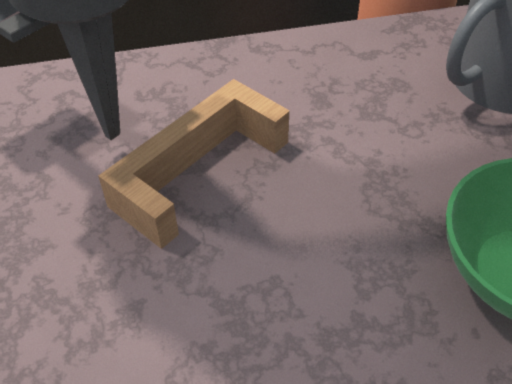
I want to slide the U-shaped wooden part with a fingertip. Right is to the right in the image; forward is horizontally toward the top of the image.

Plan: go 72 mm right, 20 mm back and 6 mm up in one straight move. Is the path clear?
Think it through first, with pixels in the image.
Path of the gripper's tip: [113, 136] to [214, 150]
Height above the table: 15 mm to 21 mm
After 34 mm, a finger hits the U-shaped wooden part at [154, 135].
Answer: No
